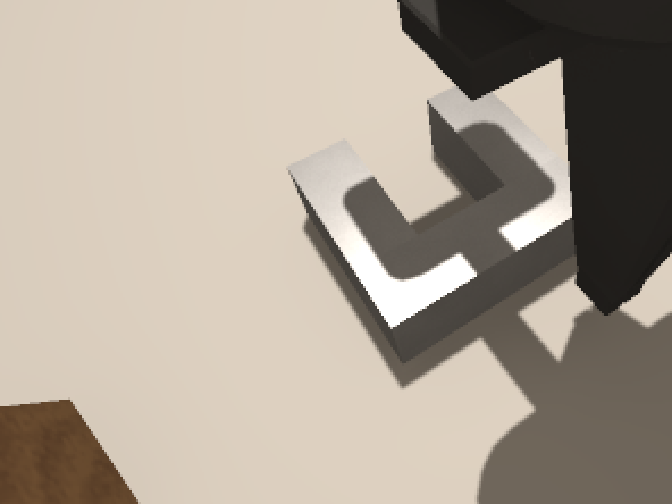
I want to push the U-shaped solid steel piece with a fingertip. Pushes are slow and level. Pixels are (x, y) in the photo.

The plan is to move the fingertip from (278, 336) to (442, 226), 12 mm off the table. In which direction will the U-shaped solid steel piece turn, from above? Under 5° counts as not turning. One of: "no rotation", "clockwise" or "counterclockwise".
no rotation
